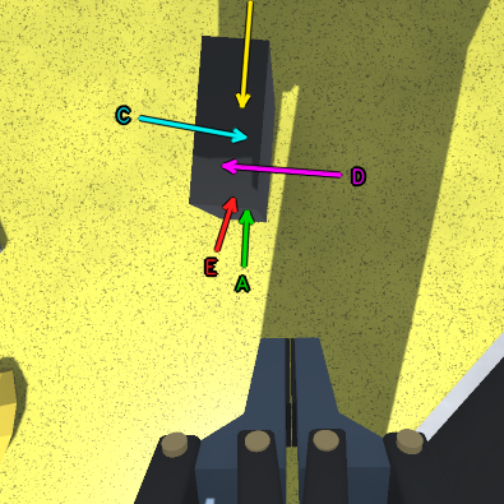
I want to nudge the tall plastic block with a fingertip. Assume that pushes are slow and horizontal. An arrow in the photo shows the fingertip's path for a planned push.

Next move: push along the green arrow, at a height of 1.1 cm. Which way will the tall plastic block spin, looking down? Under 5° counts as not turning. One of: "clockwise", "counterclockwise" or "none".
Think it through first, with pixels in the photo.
The push goes from (244, 265) to (247, 212).
In the photo, it goes mostly up.
The center of mass is at (240, 146). Projected to the push's height, it's at (246, 159).
The push's line passes through the center of mass.
Pushing up, through the center of mass, slides it with almost no turn.
Answer: none
